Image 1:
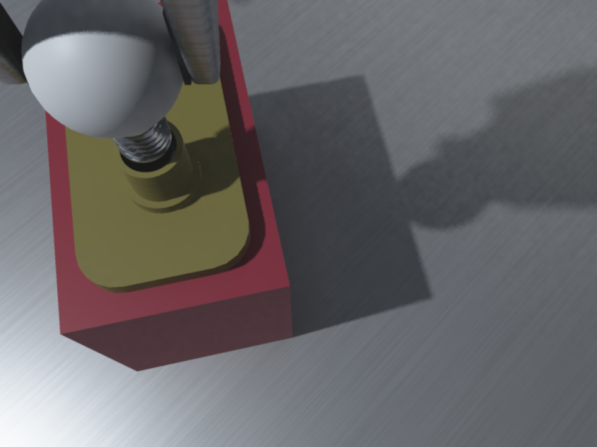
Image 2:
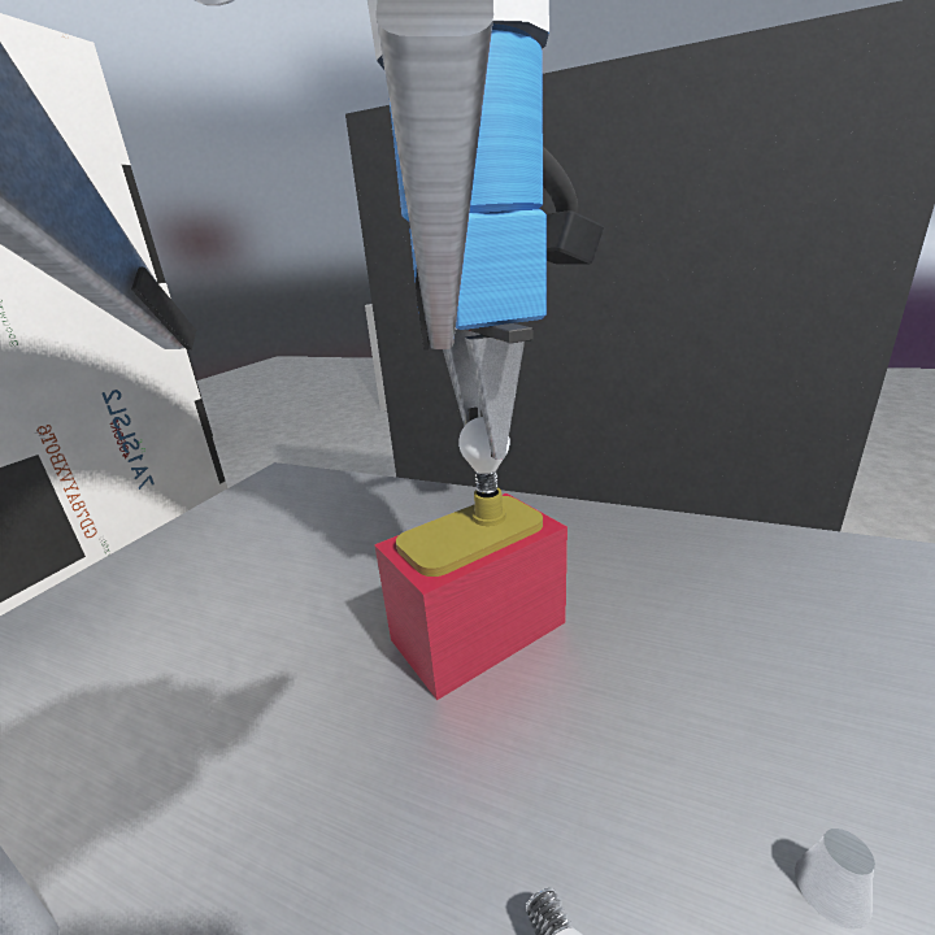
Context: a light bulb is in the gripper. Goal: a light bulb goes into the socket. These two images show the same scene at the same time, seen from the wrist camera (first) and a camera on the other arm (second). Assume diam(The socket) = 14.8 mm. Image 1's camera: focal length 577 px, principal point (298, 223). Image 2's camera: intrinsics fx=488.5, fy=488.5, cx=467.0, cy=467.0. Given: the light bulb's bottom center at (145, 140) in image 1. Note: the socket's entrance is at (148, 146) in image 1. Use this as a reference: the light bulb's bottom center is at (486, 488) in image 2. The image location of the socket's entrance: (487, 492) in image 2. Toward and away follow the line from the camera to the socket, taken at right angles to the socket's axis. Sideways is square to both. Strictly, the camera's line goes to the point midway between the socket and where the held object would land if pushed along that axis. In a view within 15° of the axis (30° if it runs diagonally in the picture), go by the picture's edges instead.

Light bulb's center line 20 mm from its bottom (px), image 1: (123, 95)
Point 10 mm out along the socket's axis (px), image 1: (138, 126)
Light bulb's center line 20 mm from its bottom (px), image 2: (485, 460)
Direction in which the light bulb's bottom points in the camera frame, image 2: [0.07, 0.91, 0.41]
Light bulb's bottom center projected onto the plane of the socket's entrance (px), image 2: (487, 492)
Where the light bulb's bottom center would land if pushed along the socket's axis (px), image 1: (148, 145)
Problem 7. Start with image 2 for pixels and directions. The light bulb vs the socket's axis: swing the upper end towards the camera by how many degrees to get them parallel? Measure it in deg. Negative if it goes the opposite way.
0
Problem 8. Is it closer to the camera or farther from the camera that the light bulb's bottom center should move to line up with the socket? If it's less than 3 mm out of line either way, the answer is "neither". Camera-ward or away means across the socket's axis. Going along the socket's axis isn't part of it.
neither
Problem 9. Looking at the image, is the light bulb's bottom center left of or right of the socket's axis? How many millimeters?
0 mm
